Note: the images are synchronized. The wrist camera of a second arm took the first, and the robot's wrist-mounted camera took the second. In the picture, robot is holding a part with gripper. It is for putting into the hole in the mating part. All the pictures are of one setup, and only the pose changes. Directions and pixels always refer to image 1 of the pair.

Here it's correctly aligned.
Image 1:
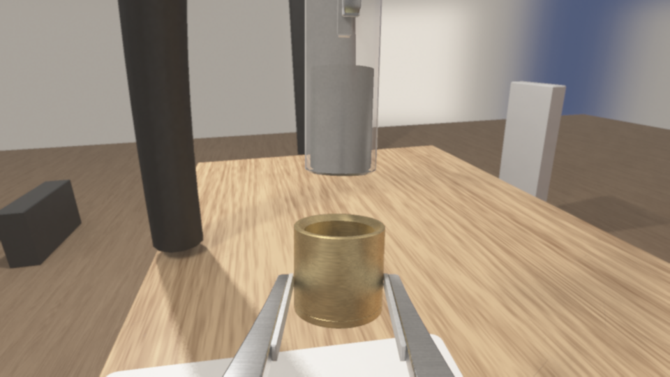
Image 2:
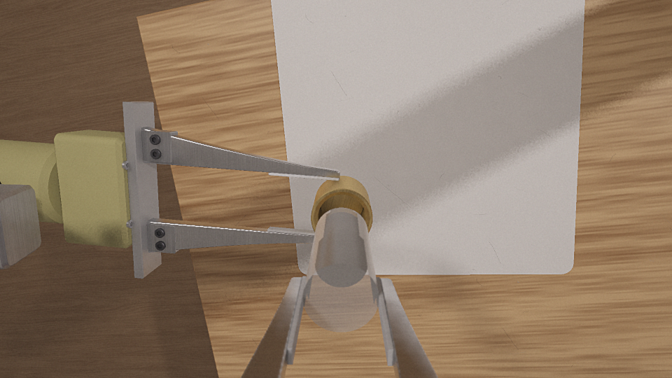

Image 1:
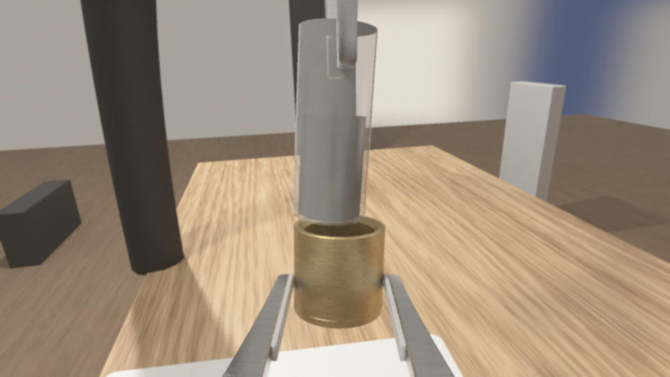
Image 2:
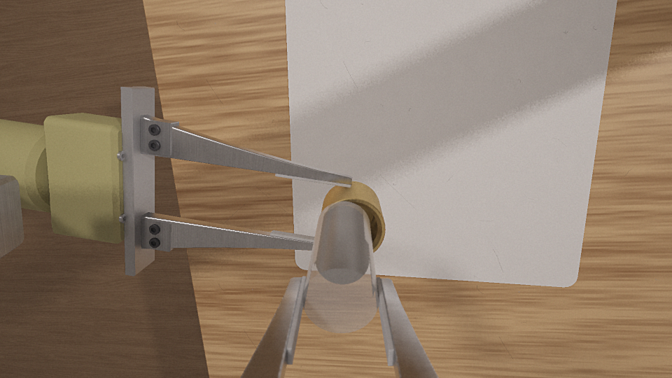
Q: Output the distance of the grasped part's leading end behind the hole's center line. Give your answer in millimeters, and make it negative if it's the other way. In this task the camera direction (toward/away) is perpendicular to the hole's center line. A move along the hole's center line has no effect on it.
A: -4.4
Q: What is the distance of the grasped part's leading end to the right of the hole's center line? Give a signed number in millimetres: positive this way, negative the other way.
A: -3.8
